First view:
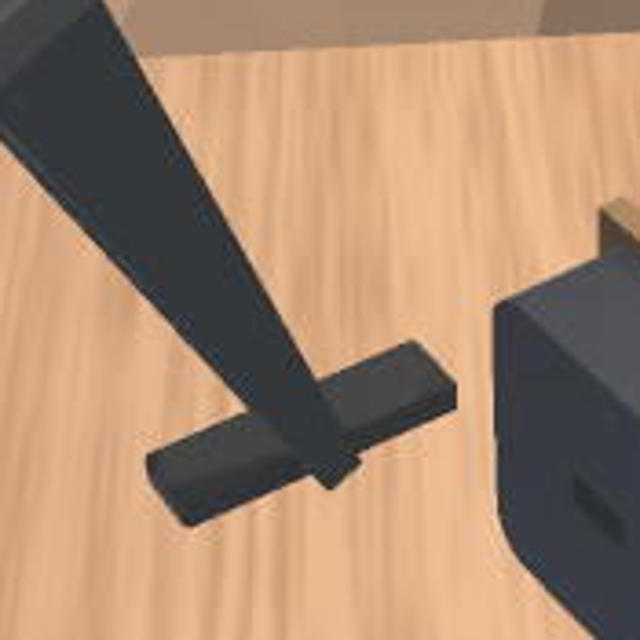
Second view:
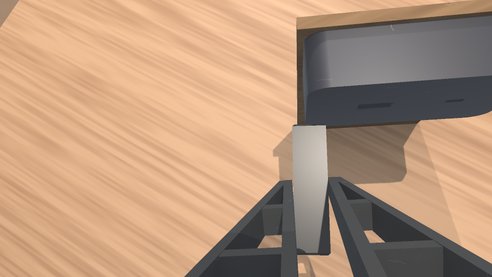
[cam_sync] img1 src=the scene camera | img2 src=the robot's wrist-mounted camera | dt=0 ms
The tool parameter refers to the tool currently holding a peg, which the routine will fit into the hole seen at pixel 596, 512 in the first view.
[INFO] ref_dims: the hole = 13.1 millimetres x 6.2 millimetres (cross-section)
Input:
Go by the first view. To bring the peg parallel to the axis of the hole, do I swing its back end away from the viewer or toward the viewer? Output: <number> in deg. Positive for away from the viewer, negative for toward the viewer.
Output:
-2
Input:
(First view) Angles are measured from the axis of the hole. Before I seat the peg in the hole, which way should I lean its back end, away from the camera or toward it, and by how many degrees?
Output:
Toward the camera, by 2 degrees.
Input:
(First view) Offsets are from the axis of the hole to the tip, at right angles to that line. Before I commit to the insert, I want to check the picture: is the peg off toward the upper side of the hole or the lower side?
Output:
It's off toward the upper side in the picture.
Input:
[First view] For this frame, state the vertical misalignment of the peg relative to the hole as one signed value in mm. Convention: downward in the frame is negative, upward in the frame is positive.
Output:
+29 mm
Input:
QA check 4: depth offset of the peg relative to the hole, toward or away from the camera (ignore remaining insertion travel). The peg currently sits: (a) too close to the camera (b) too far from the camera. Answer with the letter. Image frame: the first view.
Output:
b
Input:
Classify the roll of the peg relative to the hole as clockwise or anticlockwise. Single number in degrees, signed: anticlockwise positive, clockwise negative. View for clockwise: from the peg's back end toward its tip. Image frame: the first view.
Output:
0
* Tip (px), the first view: (438, 372)
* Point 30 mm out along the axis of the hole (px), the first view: (425, 598)
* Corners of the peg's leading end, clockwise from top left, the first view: (420, 344), (456, 382), (457, 400), (421, 362)
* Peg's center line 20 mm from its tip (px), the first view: (320, 424)
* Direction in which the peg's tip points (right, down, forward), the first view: [0.85, -0.41, 0.33]
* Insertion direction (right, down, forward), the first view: [0.83, -0.42, 0.36]
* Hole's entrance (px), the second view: (374, 106)
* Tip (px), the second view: (308, 125)
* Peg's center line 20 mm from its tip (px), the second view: (310, 179)
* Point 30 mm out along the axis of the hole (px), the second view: (382, 181)
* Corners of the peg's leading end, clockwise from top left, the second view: (294, 124), (323, 123), (322, 126), (294, 126)
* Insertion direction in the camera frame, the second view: [-0.03, -0.97, 0.22]
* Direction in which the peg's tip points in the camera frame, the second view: [0.01, -0.98, 0.20]
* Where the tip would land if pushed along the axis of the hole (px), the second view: (307, 100)
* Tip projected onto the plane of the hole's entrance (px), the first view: (491, 347)
